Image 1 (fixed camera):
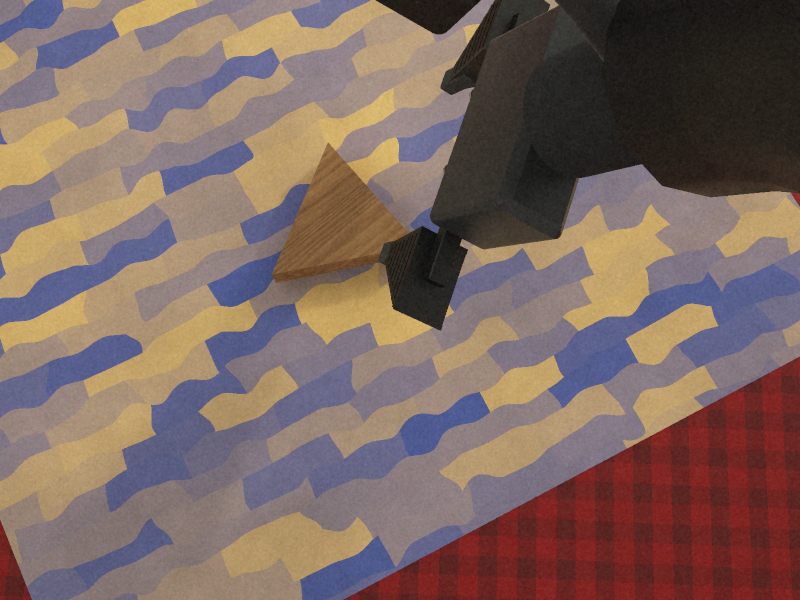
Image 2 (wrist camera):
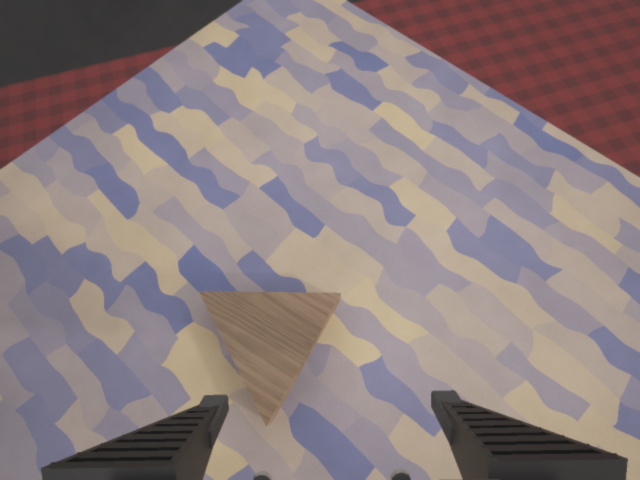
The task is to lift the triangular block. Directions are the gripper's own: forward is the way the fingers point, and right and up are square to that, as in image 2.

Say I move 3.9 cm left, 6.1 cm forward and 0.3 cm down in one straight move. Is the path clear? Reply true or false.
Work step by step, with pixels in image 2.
Path of the gripper's tip: (329, 400) to (258, 344)
Height above the table: 4.2 cm to -1.3 cm
After 5.5 cm, a finger hits the table at (193, 362).
Answer: false

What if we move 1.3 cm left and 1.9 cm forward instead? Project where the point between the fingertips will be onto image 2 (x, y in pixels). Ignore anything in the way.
(300, 377)

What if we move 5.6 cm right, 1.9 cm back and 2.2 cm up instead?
(498, 367)
